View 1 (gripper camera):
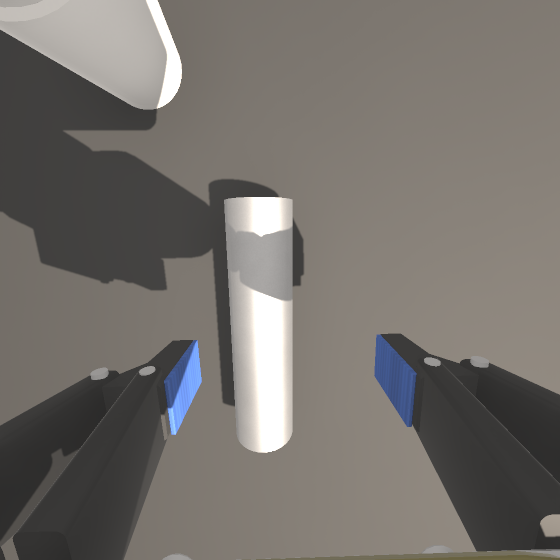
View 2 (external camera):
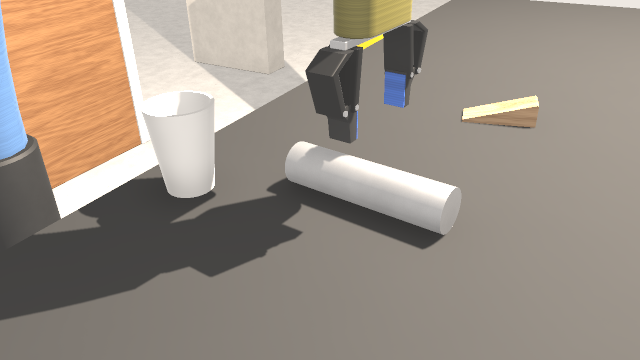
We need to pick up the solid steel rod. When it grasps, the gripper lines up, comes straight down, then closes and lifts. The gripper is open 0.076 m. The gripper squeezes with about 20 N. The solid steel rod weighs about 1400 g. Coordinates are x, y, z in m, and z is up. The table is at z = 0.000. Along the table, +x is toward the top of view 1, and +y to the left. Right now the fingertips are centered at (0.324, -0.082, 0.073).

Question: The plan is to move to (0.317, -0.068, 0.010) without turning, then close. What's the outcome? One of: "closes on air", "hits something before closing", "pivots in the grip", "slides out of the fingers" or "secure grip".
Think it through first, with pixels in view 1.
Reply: Open fingertips: (206, 321) and (318, 318)
Their height above the table: 0.010 m
Way in: clear.
The fingers overlap it by 0.030 m from their tips.
Width at the pads: 0.039 m
Once gripped, the pads press on it head-on.
Weight: about 1400 g
Center of mass: (261, 325), 0.000 m horizontally from the middle of where it's gripped
The pads can hold that.
Answer: secure grip

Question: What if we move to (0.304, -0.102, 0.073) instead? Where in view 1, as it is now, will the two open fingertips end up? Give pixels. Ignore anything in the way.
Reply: (245, 400) and (413, 395)

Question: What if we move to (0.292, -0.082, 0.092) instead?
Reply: (190, 462) and (387, 456)

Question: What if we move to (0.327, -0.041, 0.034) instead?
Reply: (146, 321) and (278, 317)

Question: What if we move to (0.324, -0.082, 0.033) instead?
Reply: (219, 325) and (349, 321)
